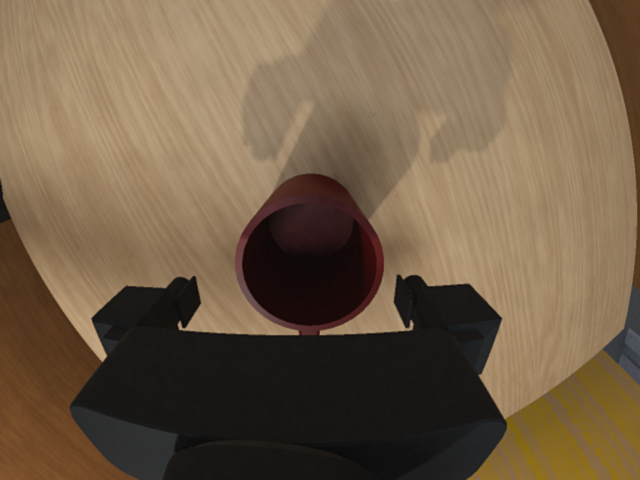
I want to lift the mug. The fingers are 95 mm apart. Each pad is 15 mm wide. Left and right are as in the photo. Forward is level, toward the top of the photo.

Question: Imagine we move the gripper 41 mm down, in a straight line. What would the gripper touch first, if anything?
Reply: Nothing
